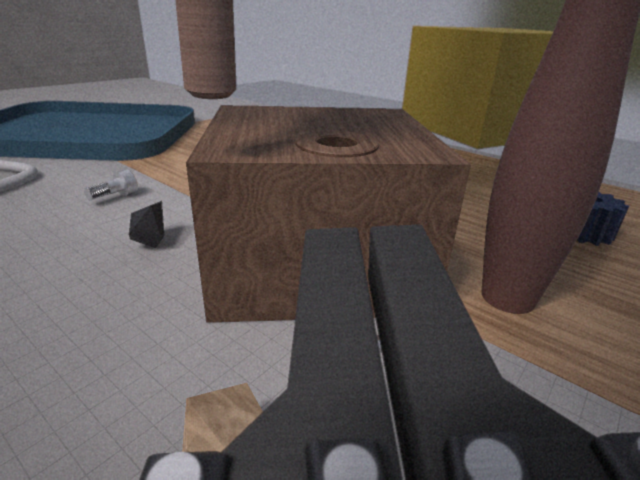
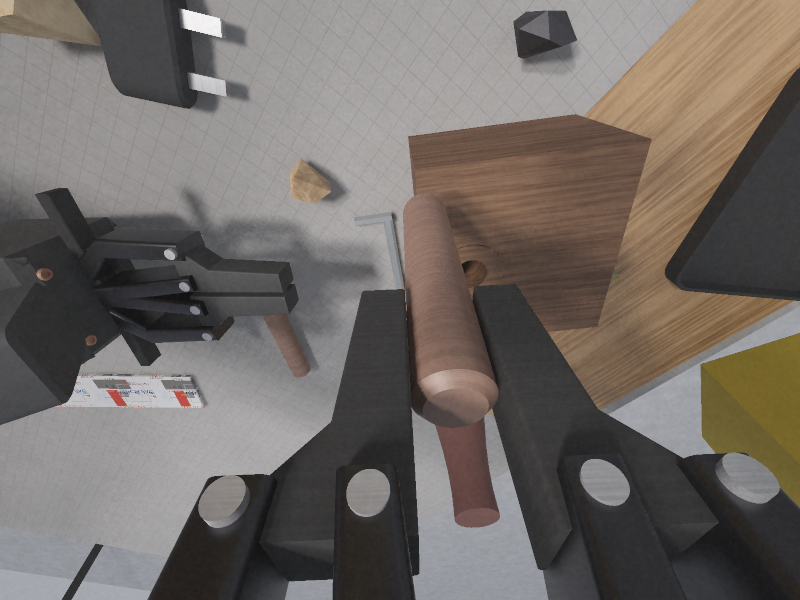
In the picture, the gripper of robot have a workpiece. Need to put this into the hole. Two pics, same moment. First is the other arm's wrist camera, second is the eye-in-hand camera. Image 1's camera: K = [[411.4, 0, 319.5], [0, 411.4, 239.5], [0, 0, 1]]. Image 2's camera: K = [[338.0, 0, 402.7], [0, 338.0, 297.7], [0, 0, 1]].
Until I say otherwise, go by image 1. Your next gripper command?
Shift the workpiece 39.6 mm right and 19.7 mm farther from the camera. Then push it straight in.
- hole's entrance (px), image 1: (337,140)
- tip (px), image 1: (211,95)
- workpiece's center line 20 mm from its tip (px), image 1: (205,15)
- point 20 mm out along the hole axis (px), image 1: (340,81)
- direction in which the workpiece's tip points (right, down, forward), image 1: [-0.06, 0.87, 0.50]
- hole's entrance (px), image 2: (471,275)
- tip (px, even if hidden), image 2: (423,211)
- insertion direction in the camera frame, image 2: [-0.03, -0.58, 0.81]
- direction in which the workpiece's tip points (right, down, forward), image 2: [-0.02, -0.60, 0.80]
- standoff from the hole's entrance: 18.0 mm
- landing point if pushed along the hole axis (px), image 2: (420,194)
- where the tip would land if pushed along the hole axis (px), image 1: (216,157)
